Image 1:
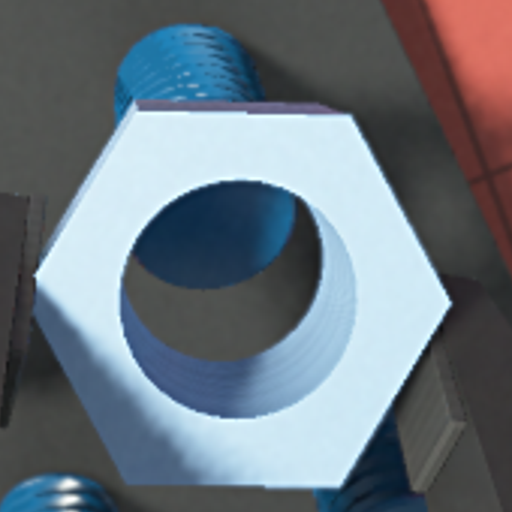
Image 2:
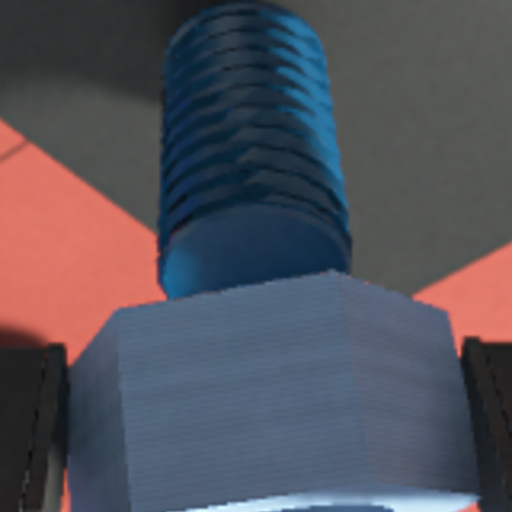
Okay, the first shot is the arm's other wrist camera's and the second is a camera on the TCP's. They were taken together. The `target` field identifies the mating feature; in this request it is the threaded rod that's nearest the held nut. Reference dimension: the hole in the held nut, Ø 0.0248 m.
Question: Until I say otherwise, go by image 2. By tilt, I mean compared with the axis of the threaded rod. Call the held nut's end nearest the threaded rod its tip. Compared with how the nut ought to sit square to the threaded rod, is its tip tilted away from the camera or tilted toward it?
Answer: Toward it
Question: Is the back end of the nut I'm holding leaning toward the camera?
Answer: No.
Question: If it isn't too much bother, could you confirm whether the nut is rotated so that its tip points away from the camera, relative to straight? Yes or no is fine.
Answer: No
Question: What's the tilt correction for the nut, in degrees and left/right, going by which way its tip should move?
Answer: 5° right
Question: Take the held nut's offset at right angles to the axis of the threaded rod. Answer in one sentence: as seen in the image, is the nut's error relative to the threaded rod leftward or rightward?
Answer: Its error is leftward.
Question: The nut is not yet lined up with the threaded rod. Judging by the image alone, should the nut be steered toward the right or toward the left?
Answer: Toward the right
